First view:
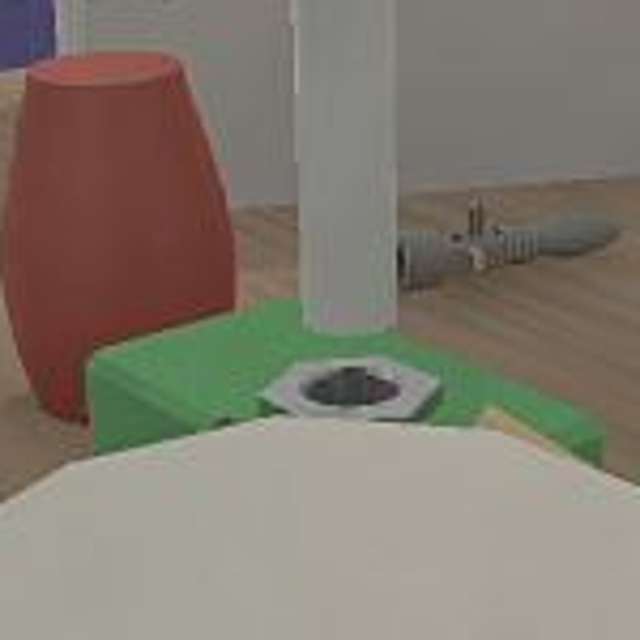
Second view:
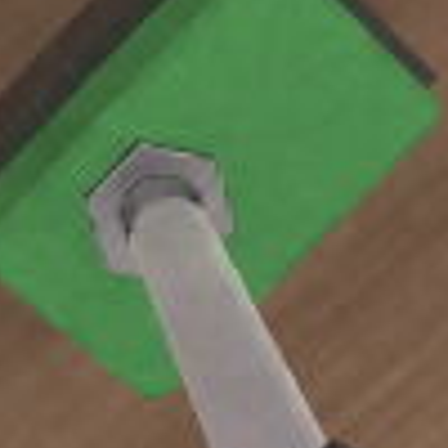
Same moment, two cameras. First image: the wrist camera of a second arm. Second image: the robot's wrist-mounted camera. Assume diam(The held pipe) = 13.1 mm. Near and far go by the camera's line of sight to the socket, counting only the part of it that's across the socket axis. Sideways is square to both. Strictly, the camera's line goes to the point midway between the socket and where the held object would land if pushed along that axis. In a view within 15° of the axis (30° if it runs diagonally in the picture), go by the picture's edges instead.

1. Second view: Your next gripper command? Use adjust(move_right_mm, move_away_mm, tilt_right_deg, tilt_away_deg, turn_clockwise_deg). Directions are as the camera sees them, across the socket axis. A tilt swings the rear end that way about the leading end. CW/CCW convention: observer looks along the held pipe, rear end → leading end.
adjust(0.0, 0.0, 0, 0, 0)
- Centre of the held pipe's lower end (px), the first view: (349, 318)
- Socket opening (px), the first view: (351, 386)
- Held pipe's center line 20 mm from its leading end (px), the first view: (346, 177)
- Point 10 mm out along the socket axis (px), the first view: (349, 319)
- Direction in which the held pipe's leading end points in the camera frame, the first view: [0.03, 0.91, 0.41]
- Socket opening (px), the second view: (162, 217)
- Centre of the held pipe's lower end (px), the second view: (171, 236)
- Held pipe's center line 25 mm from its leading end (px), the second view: (196, 291)
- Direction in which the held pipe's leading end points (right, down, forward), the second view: [-0.26, -0.46, 0.85]
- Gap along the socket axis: 10.1 mm
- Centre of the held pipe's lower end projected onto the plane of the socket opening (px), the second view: (161, 216)
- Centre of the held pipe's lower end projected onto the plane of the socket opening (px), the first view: (351, 386)
